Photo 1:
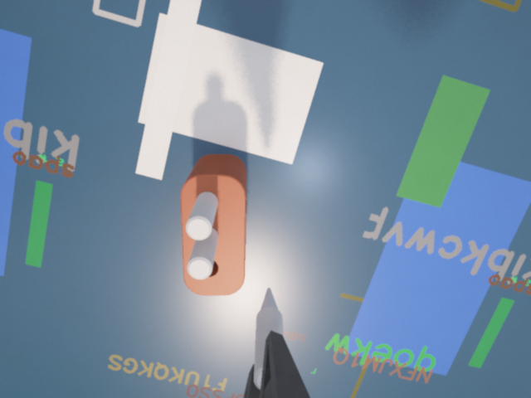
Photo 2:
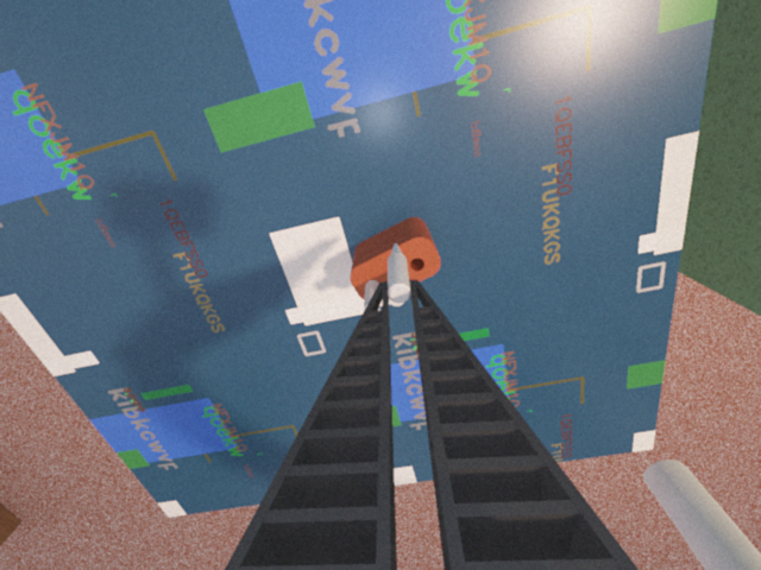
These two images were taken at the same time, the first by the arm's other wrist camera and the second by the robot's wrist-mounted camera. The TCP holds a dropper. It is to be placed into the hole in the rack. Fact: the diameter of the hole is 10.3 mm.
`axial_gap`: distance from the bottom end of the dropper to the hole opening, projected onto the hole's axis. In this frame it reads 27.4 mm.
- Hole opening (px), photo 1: (208, 268)
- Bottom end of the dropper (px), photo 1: (268, 289)
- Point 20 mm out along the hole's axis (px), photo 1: (204, 287)
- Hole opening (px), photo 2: (417, 264)
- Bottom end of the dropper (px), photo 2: (395, 244)
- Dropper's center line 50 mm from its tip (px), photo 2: (398, 283)
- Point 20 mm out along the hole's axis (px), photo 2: (420, 276)
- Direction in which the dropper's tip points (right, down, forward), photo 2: [0.02, -0.48, 0.88]
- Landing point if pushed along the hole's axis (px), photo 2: (394, 230)
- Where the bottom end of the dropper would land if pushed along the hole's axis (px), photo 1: (266, 262)
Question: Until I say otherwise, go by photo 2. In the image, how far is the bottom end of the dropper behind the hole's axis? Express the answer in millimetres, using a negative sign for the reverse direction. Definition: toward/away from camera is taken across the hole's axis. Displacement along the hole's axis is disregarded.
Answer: -27.7
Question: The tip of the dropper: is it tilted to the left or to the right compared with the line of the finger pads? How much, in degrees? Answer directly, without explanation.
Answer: 0°
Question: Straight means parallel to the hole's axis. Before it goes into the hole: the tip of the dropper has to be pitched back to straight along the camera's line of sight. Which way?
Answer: Away from the lens
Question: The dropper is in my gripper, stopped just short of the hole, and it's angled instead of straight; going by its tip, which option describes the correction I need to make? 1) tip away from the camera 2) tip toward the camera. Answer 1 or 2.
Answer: 1
